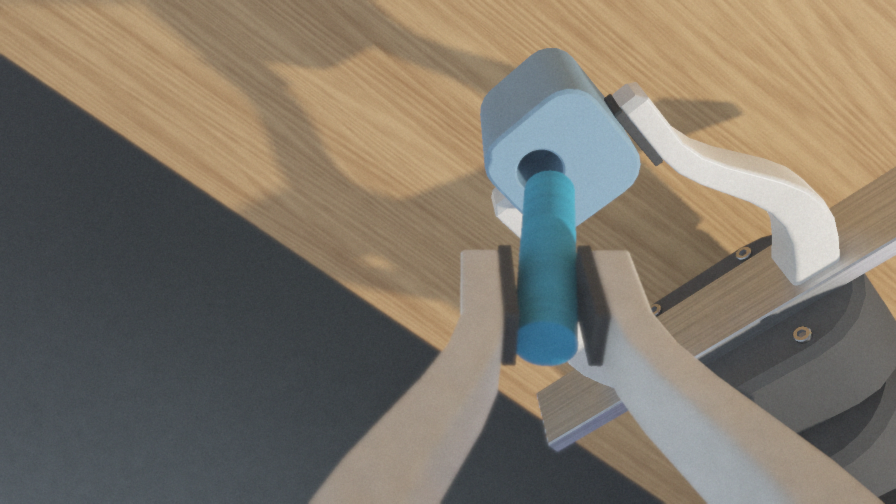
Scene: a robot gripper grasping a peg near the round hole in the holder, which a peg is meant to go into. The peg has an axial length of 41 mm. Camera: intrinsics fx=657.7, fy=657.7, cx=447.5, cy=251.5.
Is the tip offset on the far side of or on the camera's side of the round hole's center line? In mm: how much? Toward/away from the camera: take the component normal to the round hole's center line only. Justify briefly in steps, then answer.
Tip at [549, 191], round hole at [540, 172]
Gap along the axis ≈ 16.1 mm
Pushed straight in, it lands at [540, 160]
Its miss has a component of 11.1 px towards the camera
Scale that way ≈ 4.05 px/mm
Offset = 11.1 / 4.05 = 2.7 mm
Final answer: 2.7 mm to the camera's side

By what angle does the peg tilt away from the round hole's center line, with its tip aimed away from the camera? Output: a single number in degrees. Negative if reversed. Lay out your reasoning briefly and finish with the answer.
Tip at [549, 191]
30 mm back along its center line: [546, 293]
If it were straight, that would be at [571, 272]
The difference has a component of 16.9 px away from the camera
At about 4.96 px/mm, that's 16.9 / 4.96 = 3.4 mm
Its back end leans asin(3.4 / 30) = 7° that way, so its tip points towards the camera
Final answer: -7

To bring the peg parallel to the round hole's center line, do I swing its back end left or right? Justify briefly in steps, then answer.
Tip at [549, 191]
30 mm back along its center line: [546, 293]
If it were straight, that would be at [571, 272]
The difference has a component of 29.4 px left
At about 6.09 px/mm, that's 29.4 / 6.09 = 4.8 mm
Its back end leans asin(4.8 / 30) = 9° that way, so its tip points right
Final answer: Right

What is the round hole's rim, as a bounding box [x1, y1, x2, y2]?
[516, 150, 563, 192]

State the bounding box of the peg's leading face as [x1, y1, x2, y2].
[524, 170, 574, 212]

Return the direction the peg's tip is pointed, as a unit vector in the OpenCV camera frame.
[0.13, -0.64, 0.76]
